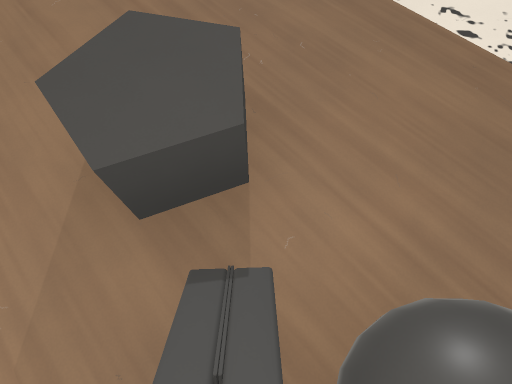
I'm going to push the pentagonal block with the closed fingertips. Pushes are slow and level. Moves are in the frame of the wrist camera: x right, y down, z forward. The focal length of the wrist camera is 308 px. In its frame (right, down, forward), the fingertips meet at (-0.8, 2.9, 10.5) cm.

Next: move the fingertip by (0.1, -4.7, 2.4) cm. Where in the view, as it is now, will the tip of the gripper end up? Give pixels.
(239, 148)

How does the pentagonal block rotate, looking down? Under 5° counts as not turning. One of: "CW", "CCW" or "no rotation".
CCW
